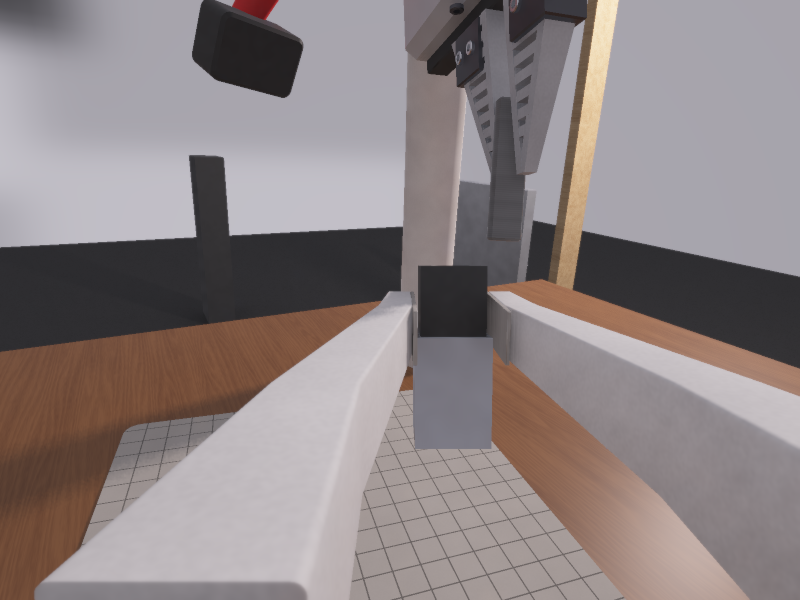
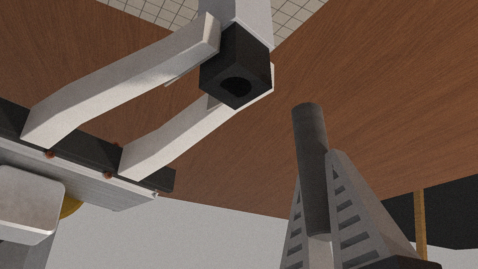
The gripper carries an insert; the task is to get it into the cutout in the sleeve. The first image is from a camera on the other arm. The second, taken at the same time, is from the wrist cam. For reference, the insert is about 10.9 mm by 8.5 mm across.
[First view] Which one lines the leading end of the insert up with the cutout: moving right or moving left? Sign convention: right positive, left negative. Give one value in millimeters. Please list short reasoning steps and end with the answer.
Tip at [503, 240], cutout at [450, 265]
Gap along the axis ≈ 7.9 mm
Pushed straight in, it lands at [503, 265]
Its miss has a component of 52.3 px right
Scale that way ≈ 3.3 px/mm
Offset = 52.3 / 3.3 = 15.8 mm
Answer: -15.8
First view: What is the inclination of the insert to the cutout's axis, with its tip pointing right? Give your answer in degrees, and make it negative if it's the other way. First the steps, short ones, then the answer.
Tip at [503, 240]
30 mm back along its center line: [510, 145]
If it were straight, that would be at [505, 145]
The difference has a component of 5.0 px right
At about 3.24 px/mm, that's 5.0 / 3.24 = 1.5 mm
Its rear end leans asin(1.5 / 30) = 3° that way, so its tip points left
Answer: -3
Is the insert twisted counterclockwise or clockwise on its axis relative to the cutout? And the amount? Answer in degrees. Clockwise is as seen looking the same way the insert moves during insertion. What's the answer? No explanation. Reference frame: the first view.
1 degree counterclockwise
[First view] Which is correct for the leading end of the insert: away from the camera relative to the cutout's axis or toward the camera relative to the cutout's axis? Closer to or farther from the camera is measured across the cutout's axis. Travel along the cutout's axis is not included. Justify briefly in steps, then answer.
The first view: tip at [503, 240], cutout at [450, 265]
The second view: tip at [305, 110], cutout at [235, 88]
Let g be the gap along the axis, d the offset away from the first view's camera, and s the offset to the right in the first view
s ≈ 15.8 mm
In the first view it looks 8.1 mm out along the axis: 1.0 g + 0.01 d = 8.1
In the second view it looks 24.0 mm across the axis (right is positive): 0.82 d + 0.57 s = 24.0
Solving: g = 7.9 mm, d = 18.3 mm
Answer: away
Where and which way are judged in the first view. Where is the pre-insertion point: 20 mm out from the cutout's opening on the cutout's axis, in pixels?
[451, 196]
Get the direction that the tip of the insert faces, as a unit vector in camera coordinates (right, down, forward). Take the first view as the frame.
[-0.05, 0.99, 0.10]
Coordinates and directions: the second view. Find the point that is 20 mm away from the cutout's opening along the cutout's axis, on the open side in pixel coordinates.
[236, 136]
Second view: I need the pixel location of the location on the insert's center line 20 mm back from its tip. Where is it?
[313, 162]
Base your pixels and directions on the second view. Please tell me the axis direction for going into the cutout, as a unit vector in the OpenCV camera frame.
[-0.01, -0.84, 0.55]
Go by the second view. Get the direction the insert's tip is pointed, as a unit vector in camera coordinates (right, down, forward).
[-0.04, -0.86, 0.51]
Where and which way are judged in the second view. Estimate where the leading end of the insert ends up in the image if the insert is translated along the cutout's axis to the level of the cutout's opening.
[303, 92]
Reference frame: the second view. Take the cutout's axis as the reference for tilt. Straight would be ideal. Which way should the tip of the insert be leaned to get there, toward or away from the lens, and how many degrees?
Away from the lens, 3°
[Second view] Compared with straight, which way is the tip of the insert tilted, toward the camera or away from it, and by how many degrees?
Toward the camera, 3°
